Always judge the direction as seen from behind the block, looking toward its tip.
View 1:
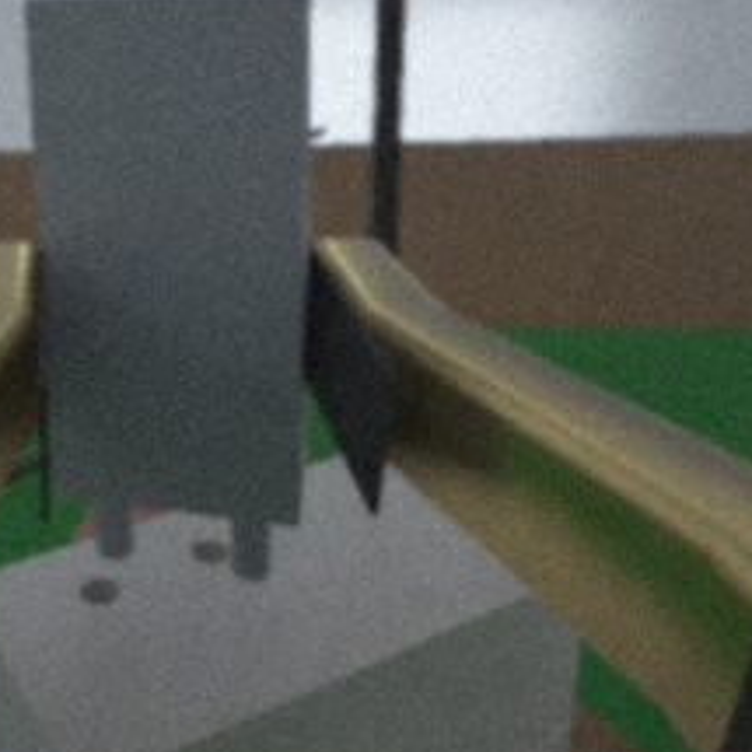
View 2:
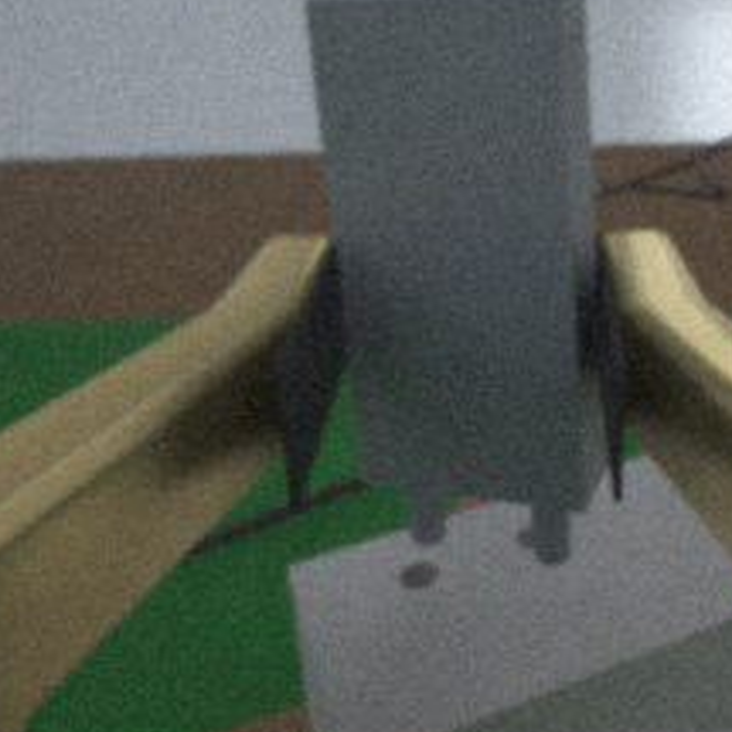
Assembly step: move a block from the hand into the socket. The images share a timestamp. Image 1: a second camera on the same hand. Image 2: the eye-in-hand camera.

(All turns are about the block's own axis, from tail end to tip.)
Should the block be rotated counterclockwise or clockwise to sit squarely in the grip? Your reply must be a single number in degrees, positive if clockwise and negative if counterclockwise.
-19

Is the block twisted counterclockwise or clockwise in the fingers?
clockwise
